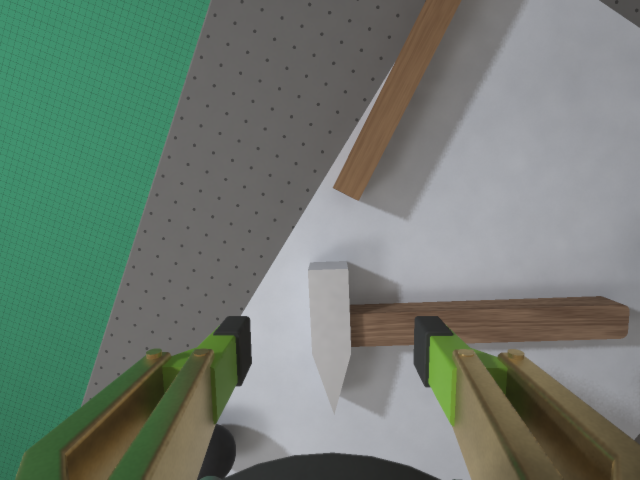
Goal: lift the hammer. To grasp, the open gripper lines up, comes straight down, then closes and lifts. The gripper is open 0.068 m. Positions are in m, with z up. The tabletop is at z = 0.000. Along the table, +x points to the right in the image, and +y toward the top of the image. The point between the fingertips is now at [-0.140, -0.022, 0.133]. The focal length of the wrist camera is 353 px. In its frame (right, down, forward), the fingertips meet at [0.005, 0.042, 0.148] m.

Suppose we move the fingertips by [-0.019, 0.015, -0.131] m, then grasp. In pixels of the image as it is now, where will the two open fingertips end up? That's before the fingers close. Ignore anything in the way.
[263, 253] and [350, 252]

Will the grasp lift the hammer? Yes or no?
No

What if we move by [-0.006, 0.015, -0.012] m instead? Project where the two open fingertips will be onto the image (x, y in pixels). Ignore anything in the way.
[243, 297] and [395, 297]

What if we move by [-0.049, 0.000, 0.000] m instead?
[138, 339] and [297, 339]
